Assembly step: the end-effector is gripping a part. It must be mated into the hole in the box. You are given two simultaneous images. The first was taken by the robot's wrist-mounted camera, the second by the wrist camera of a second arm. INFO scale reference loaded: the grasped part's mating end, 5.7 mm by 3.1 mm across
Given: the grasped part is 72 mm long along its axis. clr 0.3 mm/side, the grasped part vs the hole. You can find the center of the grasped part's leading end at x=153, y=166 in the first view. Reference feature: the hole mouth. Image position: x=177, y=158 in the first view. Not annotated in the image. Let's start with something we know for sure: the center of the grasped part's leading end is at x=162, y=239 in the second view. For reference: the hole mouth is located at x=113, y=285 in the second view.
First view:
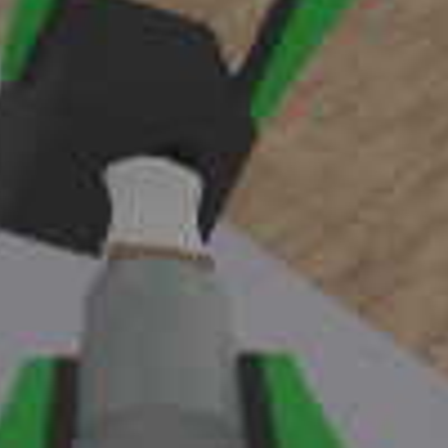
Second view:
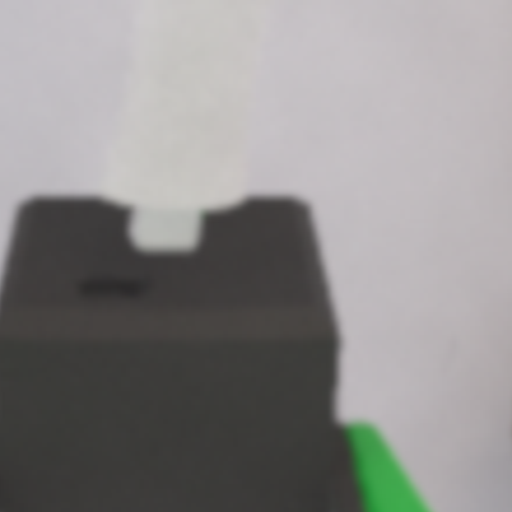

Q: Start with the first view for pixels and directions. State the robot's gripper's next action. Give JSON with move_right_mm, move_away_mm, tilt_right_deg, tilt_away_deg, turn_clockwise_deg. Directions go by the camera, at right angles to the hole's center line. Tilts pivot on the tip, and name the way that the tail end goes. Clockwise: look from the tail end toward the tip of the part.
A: {"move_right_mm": 3.7, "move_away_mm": 2.5, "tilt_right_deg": 5, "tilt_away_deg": 8, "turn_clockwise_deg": 13}
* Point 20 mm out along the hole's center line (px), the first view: x=199, y=228
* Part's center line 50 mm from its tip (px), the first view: x=157, y=342
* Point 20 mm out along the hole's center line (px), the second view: x=110, y=85
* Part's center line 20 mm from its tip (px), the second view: x=197, y=40
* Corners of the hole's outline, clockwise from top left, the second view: x=79, y=275, x=148, y=276, x=148, y=295, x=77, y=294
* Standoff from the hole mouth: 5 mm
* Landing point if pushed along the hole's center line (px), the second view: x=162, y=285
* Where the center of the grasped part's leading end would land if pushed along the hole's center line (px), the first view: x=148, y=151
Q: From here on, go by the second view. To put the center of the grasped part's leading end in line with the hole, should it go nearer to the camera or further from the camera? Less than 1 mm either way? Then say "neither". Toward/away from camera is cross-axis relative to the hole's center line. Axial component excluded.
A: neither
